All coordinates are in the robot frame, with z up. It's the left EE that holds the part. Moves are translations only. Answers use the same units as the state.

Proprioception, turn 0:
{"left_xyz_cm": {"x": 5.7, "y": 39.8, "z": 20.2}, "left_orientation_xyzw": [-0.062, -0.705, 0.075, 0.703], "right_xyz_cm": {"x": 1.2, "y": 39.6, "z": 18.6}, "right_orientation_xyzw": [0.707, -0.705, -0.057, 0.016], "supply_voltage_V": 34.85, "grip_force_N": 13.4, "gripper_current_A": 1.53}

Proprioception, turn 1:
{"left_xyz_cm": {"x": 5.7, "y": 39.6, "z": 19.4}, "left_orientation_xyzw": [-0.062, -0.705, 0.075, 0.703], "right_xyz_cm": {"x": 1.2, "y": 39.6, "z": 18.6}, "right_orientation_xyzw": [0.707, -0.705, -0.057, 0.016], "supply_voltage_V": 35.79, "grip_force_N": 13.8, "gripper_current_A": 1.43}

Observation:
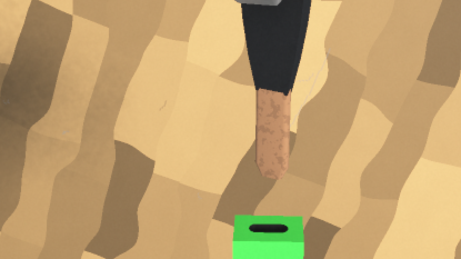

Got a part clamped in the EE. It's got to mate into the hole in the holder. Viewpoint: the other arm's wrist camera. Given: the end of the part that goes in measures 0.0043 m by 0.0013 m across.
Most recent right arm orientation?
[0.707, -0.705, -0.057, 0.016]
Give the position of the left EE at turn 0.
{"x": 5.7, "y": 39.8, "z": 20.2}
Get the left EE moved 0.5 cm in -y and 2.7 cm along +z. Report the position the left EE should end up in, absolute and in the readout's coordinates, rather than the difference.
{"x": 5.7, "y": 39.1, "z": 22.1}
